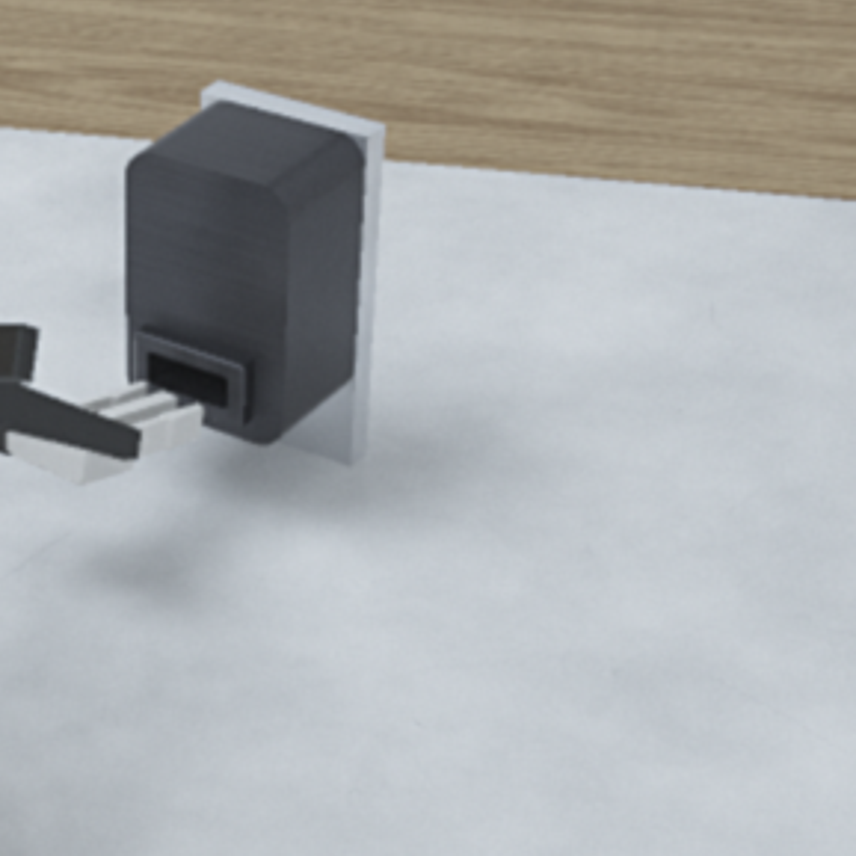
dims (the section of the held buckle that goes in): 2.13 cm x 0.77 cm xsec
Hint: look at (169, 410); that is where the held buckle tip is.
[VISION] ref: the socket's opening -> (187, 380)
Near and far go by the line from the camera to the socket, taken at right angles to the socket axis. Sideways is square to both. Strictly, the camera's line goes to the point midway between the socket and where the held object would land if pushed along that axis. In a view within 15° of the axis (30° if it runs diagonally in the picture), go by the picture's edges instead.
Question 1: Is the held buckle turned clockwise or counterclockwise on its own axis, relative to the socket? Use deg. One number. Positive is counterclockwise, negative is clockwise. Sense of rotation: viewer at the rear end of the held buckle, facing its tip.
2
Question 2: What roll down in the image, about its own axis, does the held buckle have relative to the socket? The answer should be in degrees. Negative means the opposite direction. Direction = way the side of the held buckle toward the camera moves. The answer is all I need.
-2
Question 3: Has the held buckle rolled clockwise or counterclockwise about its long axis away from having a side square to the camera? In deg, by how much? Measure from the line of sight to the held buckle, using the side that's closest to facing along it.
clockwise, 31°
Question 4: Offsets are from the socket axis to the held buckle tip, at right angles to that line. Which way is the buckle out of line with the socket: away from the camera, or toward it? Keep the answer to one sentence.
It is out of line away from the camera.
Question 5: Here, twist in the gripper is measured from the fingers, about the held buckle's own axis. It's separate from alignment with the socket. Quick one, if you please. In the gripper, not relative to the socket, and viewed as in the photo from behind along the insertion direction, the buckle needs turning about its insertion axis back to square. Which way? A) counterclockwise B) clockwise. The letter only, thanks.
A
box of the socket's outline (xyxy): [146, 349, 228, 411]
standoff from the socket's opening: 5.2 mm
